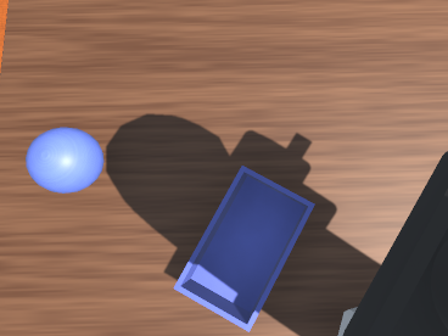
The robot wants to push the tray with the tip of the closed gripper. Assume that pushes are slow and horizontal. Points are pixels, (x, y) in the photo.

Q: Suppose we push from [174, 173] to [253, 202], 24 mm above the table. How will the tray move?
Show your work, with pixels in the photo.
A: In the photo, it goes mostly right.
The center of mass is at [247, 243].
The push's line passes above the center of mass.
Pushing right, above the center of mass, turns it clockwise.
Answer: It slides, and turns clockwise by about 20° (seen from above).
